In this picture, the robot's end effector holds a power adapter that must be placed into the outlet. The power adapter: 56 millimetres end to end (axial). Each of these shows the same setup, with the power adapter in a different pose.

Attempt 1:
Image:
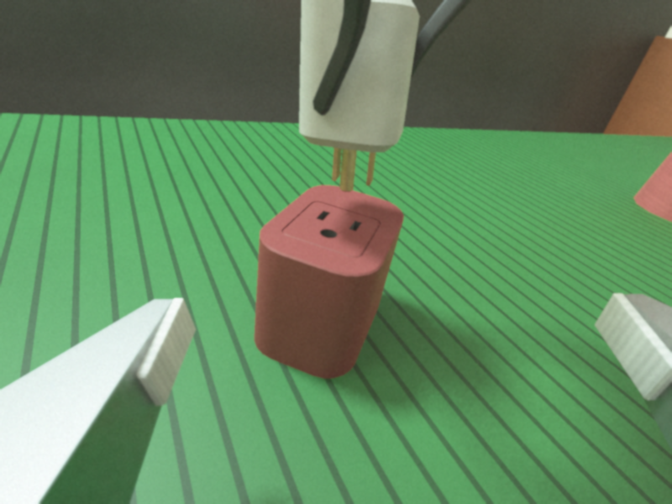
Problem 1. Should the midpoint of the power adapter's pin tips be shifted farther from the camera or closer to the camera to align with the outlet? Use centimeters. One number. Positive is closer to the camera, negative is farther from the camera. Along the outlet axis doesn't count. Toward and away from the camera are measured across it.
1.0
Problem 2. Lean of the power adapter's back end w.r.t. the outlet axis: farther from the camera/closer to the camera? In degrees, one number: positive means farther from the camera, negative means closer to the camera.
4

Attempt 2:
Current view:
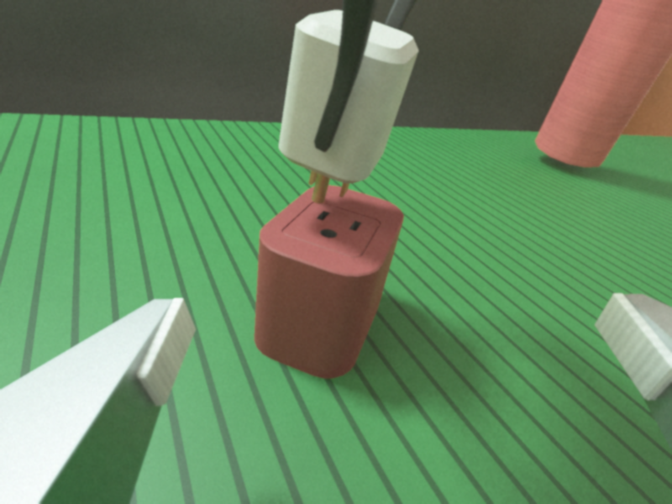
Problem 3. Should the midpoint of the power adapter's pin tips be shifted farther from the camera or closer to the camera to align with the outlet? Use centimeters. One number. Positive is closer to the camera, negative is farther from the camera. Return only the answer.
1.4
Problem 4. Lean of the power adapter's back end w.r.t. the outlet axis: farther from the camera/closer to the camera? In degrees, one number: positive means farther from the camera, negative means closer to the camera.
-7

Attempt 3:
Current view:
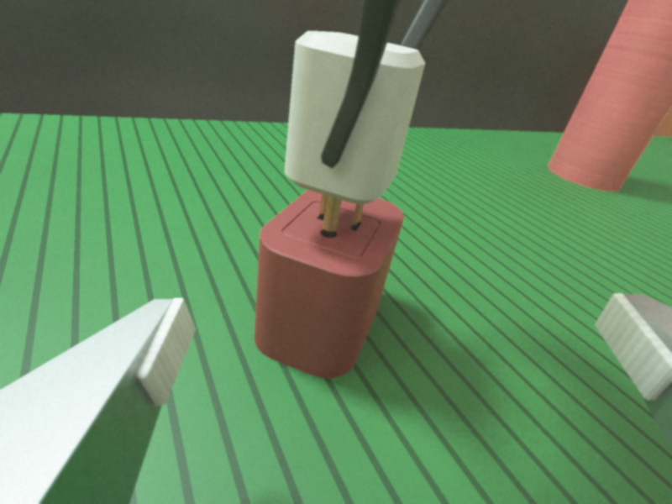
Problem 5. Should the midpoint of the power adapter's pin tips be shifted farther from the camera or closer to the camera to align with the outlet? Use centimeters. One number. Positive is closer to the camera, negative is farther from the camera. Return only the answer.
0.0
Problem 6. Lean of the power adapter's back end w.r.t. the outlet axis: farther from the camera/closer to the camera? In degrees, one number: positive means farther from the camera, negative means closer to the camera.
0

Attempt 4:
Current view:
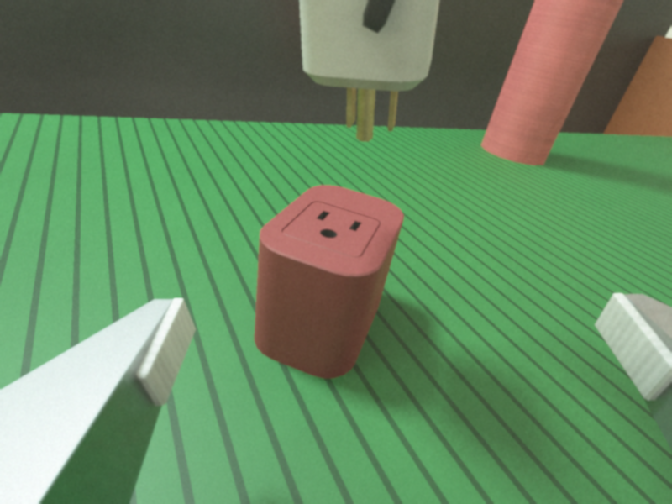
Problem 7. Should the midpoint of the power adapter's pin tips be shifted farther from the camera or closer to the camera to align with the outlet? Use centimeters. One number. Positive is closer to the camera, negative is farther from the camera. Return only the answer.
-0.2
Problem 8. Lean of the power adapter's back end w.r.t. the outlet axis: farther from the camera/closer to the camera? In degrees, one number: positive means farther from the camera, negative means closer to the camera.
-6

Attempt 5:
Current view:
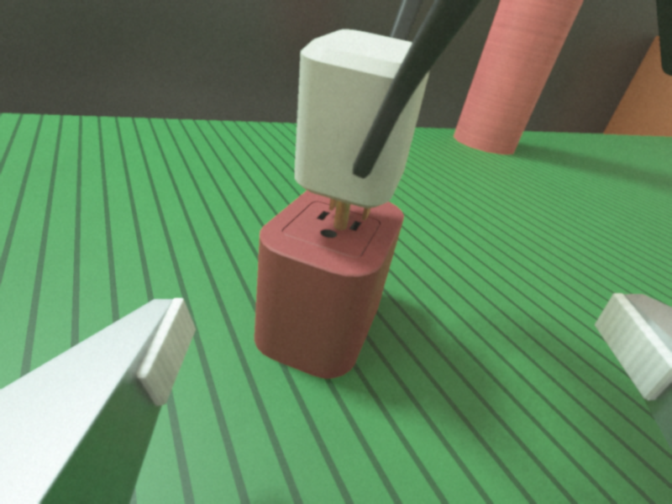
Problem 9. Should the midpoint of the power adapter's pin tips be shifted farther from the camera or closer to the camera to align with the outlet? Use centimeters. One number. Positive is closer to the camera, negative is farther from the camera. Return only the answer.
0.4
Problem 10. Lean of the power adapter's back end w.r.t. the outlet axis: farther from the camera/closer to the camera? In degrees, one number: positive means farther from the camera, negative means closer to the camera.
-6

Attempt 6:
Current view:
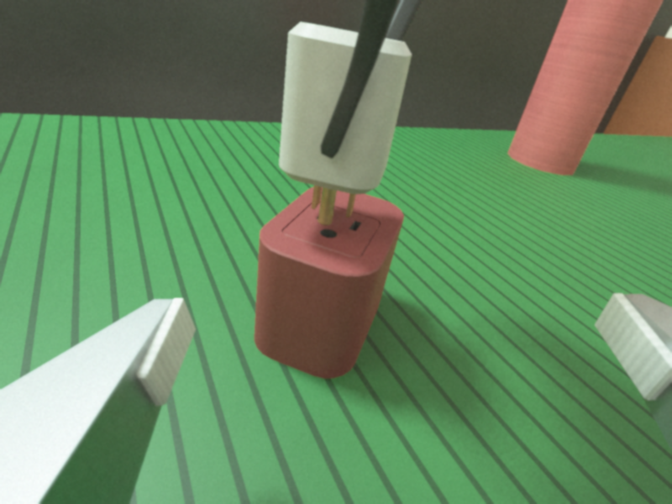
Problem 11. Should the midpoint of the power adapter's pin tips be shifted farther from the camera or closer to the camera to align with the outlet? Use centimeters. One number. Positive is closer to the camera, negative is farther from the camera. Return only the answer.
0.1
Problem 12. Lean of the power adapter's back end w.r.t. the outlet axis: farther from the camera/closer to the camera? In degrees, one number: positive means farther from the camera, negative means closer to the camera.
2

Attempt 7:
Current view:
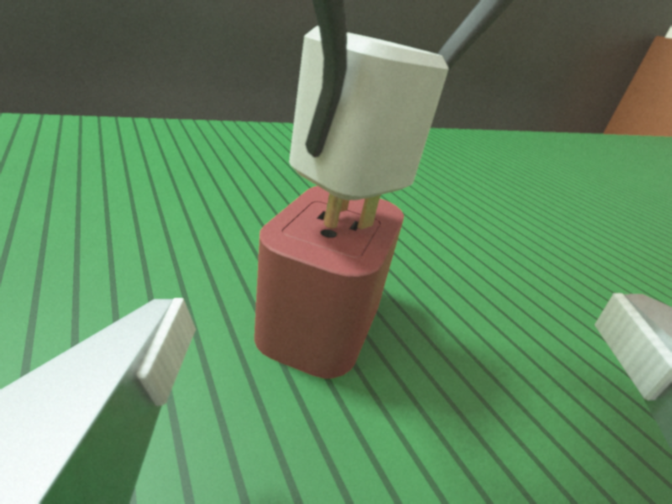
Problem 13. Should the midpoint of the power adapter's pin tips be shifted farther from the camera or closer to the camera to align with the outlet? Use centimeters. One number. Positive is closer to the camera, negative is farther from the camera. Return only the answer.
-0.1
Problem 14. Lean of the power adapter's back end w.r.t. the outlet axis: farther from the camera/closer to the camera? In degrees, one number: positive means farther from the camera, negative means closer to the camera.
2

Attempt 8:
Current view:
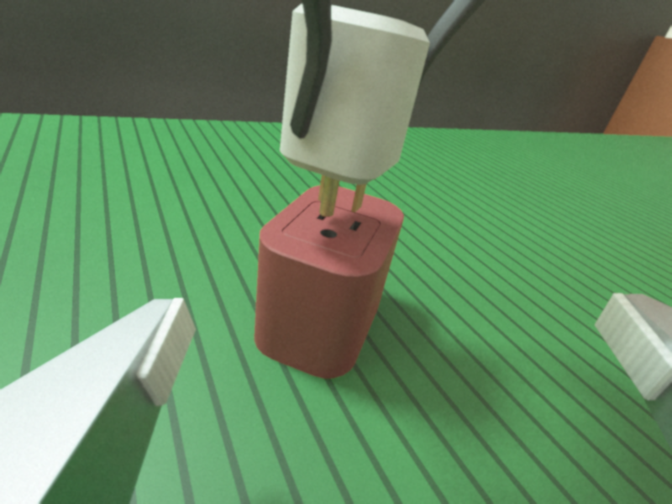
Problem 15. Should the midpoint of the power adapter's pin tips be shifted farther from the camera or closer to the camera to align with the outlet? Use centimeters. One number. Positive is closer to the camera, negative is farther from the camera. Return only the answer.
-0.2
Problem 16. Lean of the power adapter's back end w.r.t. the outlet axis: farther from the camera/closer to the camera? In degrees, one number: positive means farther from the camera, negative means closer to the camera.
2
